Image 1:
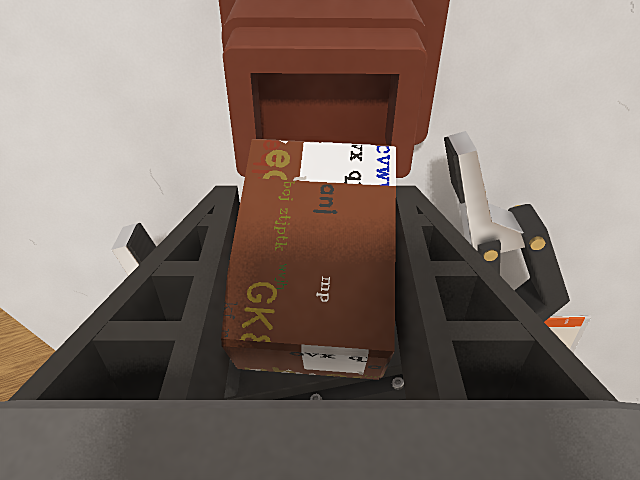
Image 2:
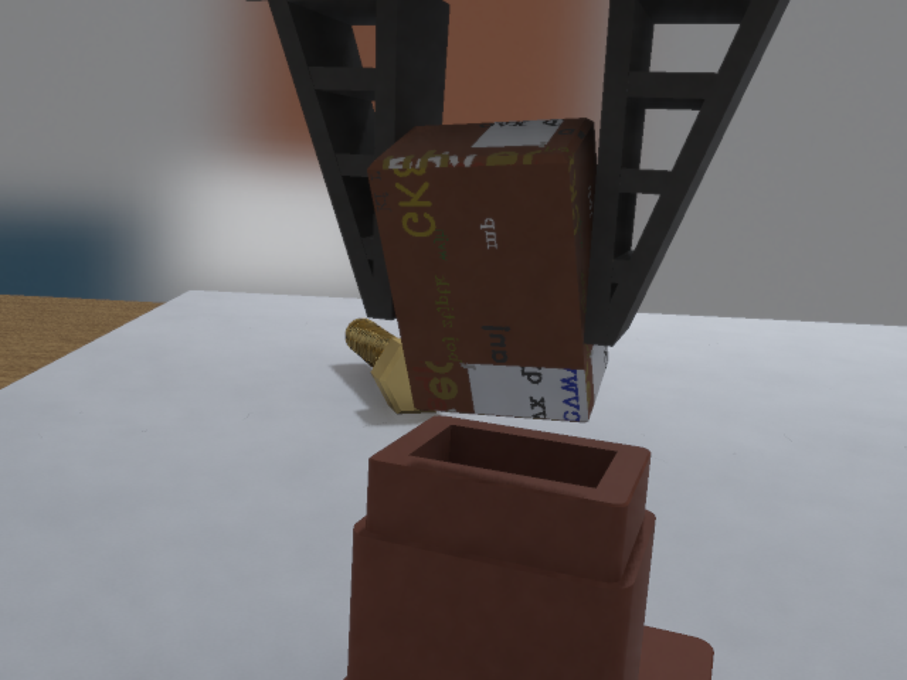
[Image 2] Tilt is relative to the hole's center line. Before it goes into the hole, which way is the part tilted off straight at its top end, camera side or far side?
Camera side

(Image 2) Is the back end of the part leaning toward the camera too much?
Yes

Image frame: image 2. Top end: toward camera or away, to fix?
away

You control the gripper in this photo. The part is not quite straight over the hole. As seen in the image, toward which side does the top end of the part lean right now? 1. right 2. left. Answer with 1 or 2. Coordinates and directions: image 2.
2

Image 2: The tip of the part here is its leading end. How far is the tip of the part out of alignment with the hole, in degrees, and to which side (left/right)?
10 degrees, right

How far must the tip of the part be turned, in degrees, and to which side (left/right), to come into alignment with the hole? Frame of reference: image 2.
10 degrees, left

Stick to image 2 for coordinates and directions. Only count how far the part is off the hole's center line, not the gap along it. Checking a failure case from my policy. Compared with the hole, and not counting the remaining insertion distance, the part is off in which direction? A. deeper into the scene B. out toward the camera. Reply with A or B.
B

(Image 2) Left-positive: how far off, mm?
1.2 mm
